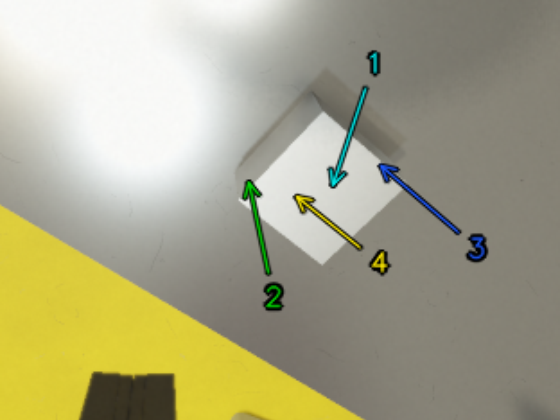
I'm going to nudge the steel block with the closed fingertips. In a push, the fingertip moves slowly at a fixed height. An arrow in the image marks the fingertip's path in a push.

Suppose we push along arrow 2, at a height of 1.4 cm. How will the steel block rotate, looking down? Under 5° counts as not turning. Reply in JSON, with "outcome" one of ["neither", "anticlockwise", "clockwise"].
{"outcome": "clockwise"}
